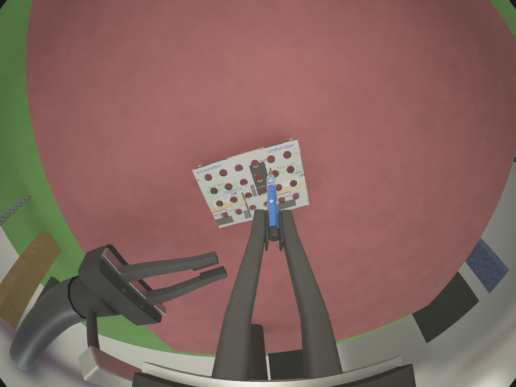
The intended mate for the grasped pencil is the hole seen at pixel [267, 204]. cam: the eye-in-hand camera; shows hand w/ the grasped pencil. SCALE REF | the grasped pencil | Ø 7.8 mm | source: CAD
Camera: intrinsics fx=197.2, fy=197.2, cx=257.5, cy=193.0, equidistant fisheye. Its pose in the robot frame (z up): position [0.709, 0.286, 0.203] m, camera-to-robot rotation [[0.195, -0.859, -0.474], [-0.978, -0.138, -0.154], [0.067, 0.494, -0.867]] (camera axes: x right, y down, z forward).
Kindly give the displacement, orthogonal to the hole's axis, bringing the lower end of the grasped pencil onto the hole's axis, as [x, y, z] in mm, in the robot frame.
[-44.4, -7.3, 0.0]

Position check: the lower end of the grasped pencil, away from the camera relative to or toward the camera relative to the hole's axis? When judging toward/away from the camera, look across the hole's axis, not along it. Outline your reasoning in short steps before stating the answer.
Leading end at (270, 168), hole at (267, 204)
Gap along the axis ≈ 5.0 mm
Pushed straight in, it lands at (269, 166)
Its miss has a component of 36.4 px toward the camera
Scale that way ≈ 0.84 px/mm
Offset = 36.4 / 0.84 = 43.3 mm
Final answer: toward

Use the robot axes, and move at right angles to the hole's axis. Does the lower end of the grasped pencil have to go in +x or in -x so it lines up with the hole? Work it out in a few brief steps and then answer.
Move right ≈ -12.0 mm, along [0.42, -0.91, 0.00]
Move away from the camera ≈ 43.3 mm, along [-0.91, -0.42, 0.00]
x: -12.0 × 0.42 + 43.3 × -0.91 = -44.4 mm
Final answer: -x

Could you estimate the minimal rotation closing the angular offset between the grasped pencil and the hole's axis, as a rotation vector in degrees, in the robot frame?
[3, 10, 0]

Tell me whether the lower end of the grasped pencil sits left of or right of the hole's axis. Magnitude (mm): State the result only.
12.0 mm right

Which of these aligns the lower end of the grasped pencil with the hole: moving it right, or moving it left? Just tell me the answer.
left

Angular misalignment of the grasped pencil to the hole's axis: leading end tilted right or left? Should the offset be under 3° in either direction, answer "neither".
right

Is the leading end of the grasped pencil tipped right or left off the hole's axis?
right

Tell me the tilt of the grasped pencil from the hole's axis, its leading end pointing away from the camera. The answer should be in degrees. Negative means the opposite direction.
-8

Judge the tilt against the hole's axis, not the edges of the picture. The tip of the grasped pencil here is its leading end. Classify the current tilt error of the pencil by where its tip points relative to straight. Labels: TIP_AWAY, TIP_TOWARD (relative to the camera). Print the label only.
TIP_TOWARD
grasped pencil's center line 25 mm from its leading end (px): (271, 183)
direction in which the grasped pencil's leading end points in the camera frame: [0.02, -0.62, 0.78]
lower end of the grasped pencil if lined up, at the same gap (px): (267, 206)
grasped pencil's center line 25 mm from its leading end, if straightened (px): (273, 179)
